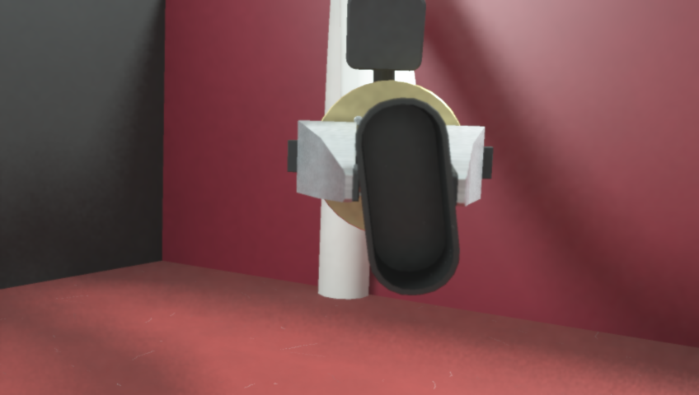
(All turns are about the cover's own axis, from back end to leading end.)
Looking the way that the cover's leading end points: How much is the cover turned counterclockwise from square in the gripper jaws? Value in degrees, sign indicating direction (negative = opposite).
-9

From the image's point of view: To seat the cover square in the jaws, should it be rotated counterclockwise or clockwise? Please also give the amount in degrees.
clockwise, 9°

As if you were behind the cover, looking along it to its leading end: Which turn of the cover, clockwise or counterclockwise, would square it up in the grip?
counterclockwise

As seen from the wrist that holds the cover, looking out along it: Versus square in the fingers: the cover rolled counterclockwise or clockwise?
clockwise
